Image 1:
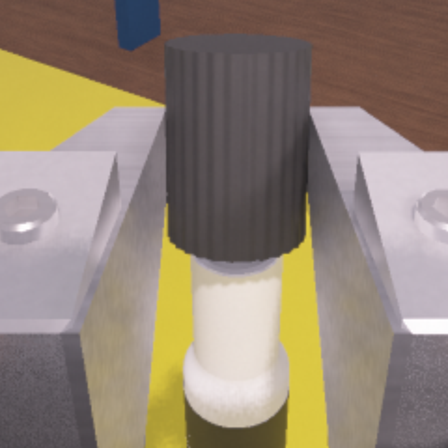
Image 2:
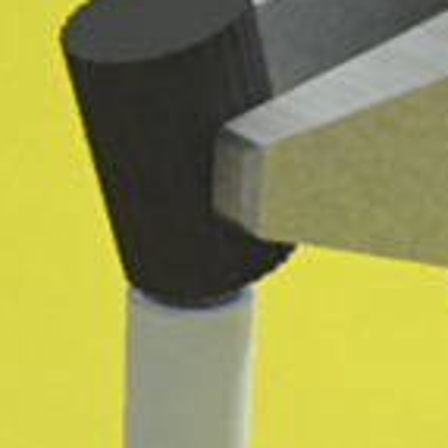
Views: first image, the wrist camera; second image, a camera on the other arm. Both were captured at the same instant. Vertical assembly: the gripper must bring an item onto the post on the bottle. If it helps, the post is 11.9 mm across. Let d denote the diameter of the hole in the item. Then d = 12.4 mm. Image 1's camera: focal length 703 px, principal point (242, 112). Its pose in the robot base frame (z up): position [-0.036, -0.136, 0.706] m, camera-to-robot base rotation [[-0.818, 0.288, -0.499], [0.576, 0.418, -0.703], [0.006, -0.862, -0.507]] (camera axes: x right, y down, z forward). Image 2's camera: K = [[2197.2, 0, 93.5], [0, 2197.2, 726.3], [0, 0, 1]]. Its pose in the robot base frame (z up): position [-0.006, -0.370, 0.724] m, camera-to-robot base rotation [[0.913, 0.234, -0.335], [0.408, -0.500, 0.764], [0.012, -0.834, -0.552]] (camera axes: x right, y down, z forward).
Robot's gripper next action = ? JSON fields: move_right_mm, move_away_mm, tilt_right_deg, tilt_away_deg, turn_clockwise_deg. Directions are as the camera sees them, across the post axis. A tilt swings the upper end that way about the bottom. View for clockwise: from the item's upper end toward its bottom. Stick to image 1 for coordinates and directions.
{"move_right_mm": 0.0, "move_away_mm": 2.2, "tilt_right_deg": 0, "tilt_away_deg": -17, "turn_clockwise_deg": 0}
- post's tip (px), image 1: (236, 242)
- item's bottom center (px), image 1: (236, 232)
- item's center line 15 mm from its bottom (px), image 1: (237, 112)
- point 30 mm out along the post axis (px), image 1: (237, 23)
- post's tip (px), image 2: (190, 289)
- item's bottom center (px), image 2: (211, 249)
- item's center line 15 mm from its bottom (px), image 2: (175, 100)
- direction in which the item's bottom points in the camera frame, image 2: [0.24, 0.72, 0.65]
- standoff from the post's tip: 3.5 mm
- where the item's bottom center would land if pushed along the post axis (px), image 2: (209, 285)
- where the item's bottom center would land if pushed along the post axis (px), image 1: (236, 254)
